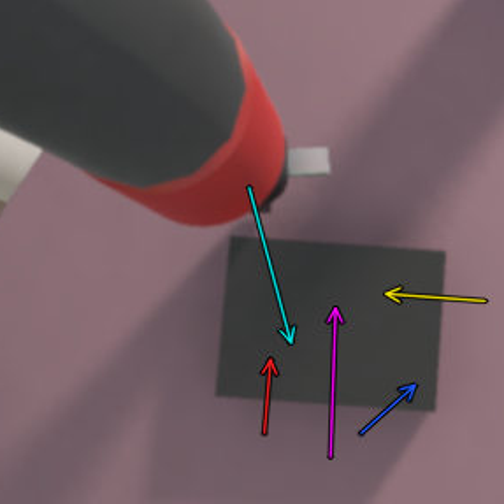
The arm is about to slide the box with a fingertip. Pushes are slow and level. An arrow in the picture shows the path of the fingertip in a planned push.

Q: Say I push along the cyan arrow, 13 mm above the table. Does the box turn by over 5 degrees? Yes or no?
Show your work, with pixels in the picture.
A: The push goes from (249, 187) to (290, 342).
In the picture, it goes mostly down.
The center of mass is at (334, 323).
The push's line passes left of the center of mass.
Pushing down, left of the center of mass, turns it counterclockwise.
Answer: Yes
